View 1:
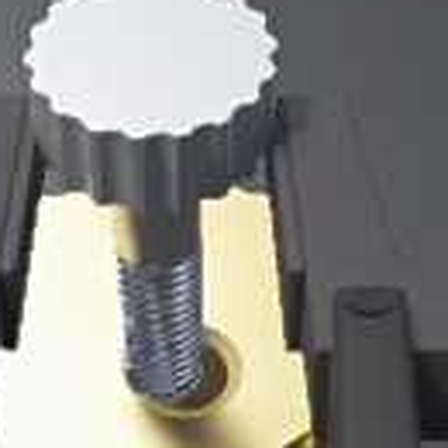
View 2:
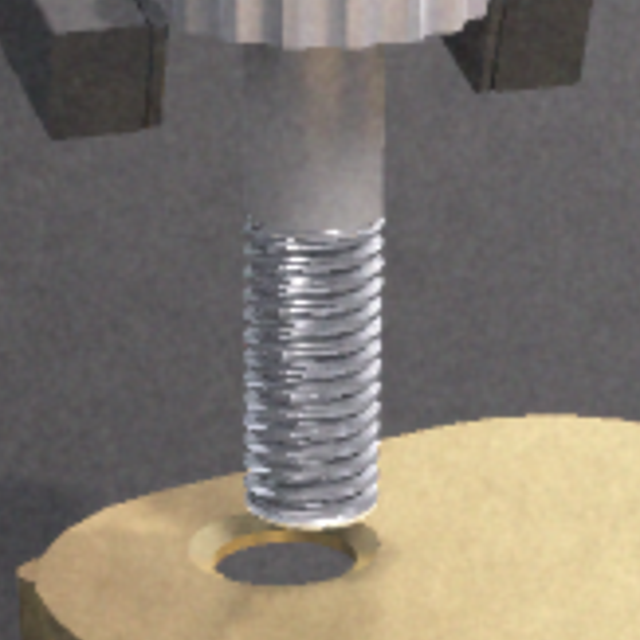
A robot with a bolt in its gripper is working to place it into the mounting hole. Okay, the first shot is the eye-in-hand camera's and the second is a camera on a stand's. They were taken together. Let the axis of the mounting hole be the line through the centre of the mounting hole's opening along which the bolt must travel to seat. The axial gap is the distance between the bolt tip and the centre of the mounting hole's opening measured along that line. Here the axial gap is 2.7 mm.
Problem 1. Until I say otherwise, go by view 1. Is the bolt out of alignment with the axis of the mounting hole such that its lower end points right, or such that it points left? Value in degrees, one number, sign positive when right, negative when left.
+1
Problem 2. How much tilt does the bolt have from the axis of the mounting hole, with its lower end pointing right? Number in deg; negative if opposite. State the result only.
+1
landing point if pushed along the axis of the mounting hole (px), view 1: [161, 380]
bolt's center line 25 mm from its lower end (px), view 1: [157, 245]
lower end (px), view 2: [311, 503]
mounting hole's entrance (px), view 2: [284, 546]
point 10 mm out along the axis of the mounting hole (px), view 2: [281, 439]
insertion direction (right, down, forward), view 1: [0.00, 0.71, 0.70]
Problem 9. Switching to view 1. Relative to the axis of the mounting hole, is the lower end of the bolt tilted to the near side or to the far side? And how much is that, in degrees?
2° to the near side
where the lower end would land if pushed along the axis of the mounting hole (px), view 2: [311, 531]
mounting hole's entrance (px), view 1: [184, 368]
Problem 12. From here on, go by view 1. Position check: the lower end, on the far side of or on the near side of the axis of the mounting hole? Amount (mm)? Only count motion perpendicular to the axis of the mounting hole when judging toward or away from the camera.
2.1 mm to the near side
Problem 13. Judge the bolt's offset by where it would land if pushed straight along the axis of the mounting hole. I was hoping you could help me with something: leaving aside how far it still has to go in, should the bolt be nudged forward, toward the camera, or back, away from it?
back
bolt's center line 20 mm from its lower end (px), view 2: [312, 290]
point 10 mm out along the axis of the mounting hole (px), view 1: [184, 324]
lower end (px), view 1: [161, 369]
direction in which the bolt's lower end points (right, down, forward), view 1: [0.02, 0.74, 0.68]
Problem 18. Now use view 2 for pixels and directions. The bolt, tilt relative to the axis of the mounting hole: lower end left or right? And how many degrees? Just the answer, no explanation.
1° left
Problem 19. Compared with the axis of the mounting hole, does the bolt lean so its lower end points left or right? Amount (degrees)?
1° left
